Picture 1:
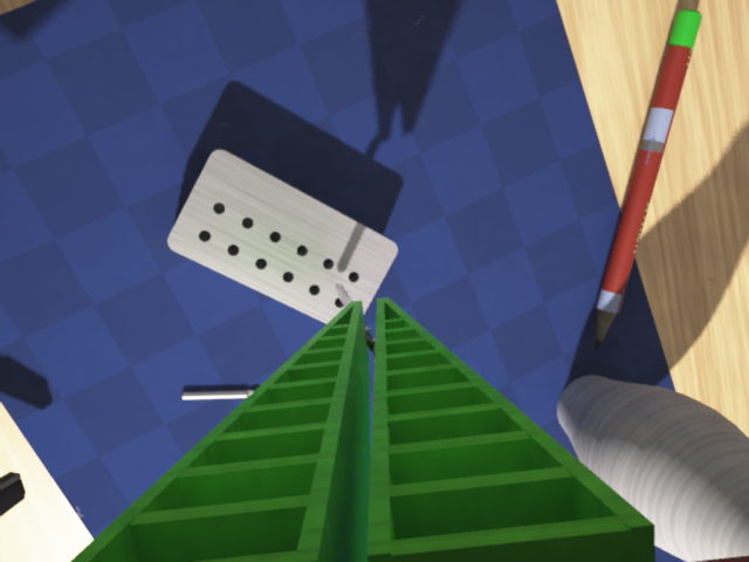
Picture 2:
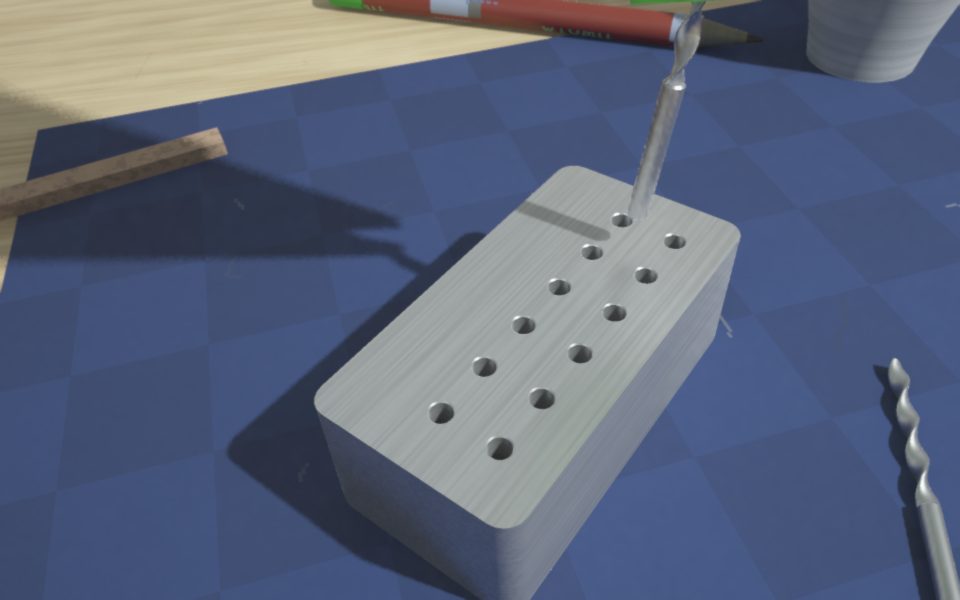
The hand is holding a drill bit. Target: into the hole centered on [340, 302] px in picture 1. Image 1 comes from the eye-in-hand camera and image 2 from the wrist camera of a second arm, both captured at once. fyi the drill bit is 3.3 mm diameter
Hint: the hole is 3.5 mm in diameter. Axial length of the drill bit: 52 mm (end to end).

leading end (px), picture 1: [339, 287]
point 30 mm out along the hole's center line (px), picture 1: [358, 327]
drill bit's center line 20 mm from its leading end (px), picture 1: [352, 310]
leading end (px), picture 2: [636, 215]
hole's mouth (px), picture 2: [674, 241]
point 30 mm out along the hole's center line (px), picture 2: [703, 76]
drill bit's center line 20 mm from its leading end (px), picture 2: [668, 103]
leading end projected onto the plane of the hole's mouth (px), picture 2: [632, 244]
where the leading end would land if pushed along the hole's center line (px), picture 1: [335, 283]
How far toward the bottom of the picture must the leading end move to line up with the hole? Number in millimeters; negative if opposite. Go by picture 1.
6.8
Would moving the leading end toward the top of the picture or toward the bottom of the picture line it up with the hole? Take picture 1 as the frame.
down
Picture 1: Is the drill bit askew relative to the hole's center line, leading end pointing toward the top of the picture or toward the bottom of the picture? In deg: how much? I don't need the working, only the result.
7° up
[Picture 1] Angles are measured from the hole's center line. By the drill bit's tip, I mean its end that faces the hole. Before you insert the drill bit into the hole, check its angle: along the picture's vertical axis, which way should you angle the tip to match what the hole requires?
Down
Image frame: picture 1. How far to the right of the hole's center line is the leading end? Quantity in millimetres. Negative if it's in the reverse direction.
-1.4
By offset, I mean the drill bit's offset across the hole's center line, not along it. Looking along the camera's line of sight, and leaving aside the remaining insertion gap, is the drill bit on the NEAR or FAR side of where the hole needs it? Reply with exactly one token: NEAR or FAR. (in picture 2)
NEAR
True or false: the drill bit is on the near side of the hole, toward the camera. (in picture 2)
True
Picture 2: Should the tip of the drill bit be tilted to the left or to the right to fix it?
The tip should be tilted to the right.
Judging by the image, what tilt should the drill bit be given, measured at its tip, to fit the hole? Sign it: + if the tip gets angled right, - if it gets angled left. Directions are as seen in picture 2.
7°
